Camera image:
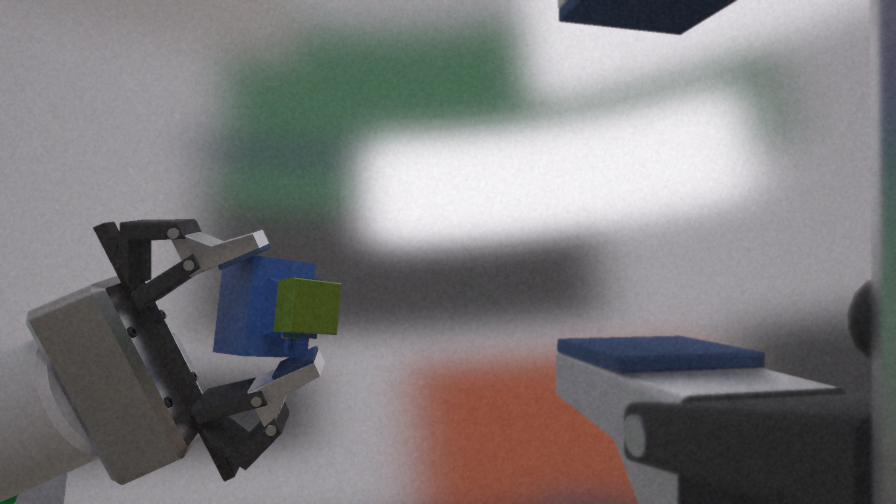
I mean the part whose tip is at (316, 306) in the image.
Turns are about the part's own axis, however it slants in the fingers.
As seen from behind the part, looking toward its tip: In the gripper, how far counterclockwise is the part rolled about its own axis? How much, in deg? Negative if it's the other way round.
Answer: 31.0
